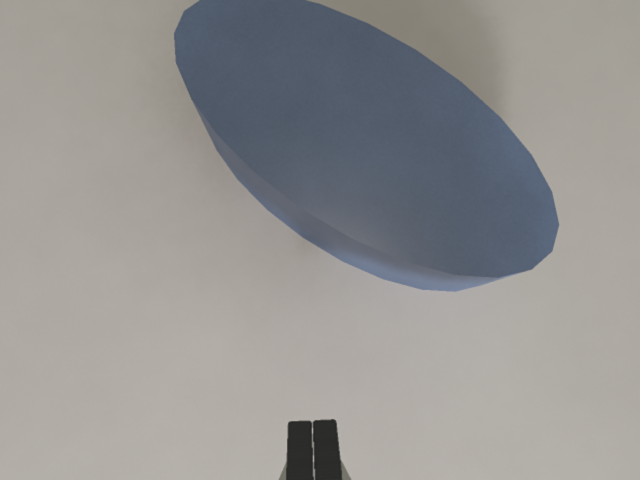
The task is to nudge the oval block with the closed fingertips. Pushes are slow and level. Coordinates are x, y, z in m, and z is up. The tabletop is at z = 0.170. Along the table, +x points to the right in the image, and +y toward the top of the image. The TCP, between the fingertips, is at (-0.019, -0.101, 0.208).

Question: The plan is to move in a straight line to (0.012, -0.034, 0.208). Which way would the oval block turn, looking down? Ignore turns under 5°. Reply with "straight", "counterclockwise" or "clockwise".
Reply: counterclockwise
